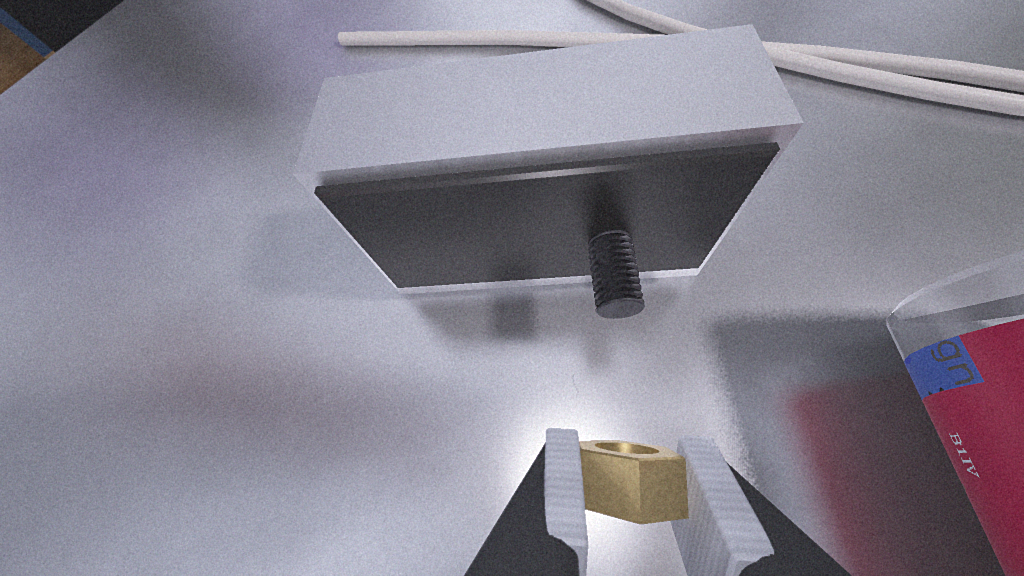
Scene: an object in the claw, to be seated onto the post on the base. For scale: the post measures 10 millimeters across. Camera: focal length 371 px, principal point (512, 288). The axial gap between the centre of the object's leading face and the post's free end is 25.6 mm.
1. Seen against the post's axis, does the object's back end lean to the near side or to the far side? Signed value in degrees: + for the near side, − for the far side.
-11

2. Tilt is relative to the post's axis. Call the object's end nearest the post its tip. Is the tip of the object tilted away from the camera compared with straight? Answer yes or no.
no

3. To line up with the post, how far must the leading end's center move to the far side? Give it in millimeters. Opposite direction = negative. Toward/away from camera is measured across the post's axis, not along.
2.2

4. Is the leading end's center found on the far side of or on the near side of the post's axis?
near side

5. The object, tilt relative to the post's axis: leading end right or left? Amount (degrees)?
right, 7°

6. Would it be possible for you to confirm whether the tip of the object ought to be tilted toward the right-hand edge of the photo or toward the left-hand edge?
It ought to be tilted toward the left-hand edge.
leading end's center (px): (626, 447)
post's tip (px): (620, 310)
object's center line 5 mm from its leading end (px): (626, 480)
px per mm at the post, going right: 5.1
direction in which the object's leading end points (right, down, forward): [0.05, -0.97, 0.24]
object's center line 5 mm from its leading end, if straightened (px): (630, 481)
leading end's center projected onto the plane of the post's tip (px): (606, 308)
